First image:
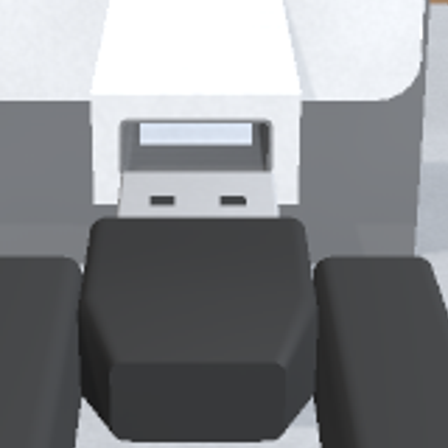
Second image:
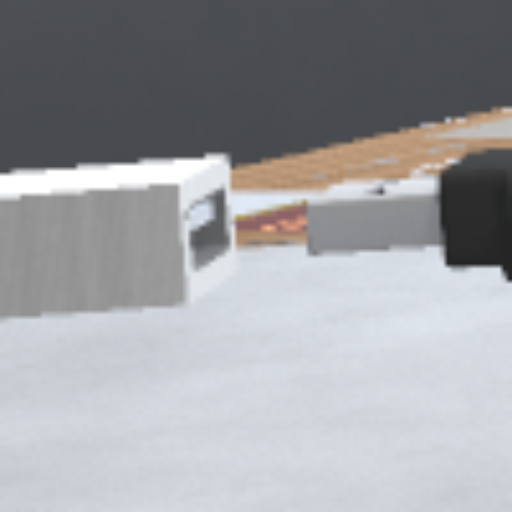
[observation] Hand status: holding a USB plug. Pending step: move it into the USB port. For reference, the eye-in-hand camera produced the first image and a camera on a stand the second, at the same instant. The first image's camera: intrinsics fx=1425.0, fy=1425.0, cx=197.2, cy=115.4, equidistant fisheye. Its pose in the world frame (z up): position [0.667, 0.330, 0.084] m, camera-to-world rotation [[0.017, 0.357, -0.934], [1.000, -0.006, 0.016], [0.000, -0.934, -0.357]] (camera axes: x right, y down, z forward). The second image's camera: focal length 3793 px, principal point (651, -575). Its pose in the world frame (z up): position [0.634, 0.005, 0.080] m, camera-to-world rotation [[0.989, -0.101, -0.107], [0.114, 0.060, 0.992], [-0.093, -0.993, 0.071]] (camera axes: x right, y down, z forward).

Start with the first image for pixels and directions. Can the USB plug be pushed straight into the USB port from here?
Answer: Yes. It's lined up and straight, so push it straight in.
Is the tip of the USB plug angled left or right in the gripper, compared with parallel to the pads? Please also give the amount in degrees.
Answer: 0°
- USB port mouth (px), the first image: (195, 149)
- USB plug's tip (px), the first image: (197, 196)
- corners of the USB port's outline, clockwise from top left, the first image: (123, 122), (268, 122), (267, 175), (124, 175)
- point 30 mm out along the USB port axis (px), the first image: (195, 320)
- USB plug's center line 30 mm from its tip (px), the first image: (197, 401)
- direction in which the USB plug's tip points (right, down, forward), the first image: [0.00, -0.36, 0.93]
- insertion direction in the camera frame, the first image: [0.00, -0.36, 0.93]
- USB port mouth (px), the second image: (208, 228)
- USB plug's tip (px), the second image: (320, 219)
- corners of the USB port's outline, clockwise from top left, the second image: (188, 210), (223, 190), (228, 245), (193, 268)
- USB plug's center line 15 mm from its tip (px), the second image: (490, 206)
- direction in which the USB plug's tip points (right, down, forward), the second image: [-0.99, 0.10, 0.12]
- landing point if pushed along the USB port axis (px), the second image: (209, 227)
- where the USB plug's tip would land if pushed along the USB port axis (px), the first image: (197, 149)
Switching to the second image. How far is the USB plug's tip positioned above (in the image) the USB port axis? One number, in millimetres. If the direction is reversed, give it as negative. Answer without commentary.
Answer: 0.1
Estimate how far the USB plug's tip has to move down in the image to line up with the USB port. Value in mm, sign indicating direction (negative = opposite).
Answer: 0.1
